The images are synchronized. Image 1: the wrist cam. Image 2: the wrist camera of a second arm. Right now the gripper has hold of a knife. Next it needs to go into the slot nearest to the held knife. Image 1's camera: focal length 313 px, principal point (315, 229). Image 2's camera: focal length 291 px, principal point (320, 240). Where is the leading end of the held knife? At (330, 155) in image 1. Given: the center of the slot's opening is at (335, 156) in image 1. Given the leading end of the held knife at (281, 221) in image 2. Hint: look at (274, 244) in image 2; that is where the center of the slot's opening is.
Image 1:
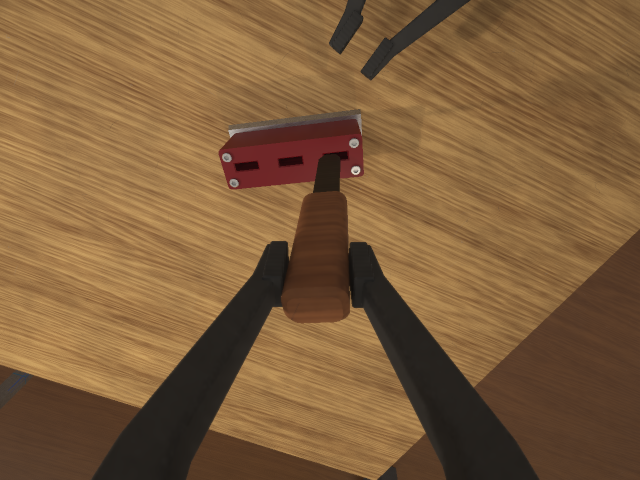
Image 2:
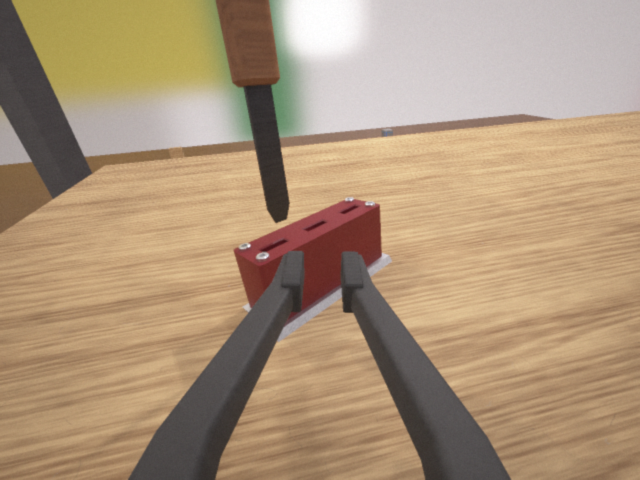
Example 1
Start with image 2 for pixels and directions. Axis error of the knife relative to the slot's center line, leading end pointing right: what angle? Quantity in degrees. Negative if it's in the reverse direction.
-1
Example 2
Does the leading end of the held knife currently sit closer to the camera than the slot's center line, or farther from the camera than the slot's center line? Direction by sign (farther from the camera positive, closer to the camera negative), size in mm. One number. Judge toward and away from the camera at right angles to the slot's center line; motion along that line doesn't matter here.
-4.1
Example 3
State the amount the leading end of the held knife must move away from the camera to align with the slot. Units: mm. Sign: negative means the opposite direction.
+4.1
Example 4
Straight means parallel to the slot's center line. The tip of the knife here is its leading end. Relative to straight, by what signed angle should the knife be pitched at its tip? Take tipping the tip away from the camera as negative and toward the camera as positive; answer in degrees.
-2°
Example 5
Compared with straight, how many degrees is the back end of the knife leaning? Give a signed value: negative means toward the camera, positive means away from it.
+2°
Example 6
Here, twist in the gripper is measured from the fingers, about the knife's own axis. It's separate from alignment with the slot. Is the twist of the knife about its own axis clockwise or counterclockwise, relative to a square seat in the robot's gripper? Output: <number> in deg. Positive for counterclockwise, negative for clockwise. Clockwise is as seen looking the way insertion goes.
+8
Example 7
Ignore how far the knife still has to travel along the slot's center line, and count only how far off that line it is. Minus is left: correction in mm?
-6.2 mm
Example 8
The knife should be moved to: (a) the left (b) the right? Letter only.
a
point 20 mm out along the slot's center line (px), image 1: (336, 167)
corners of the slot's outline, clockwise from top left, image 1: (323, 154), (347, 151), (348, 159), (324, 162)
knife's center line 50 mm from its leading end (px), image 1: (326, 191)
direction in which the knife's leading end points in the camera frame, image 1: [0.07, -0.55, 0.83]
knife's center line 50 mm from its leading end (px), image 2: (263, 118)
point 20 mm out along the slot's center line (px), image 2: (266, 211)
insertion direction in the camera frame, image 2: [0.13, 0.89, 0.44]
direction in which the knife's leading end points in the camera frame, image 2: [0.11, 0.91, 0.41]
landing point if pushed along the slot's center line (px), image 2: (286, 245)
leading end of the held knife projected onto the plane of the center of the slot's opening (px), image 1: (329, 147)
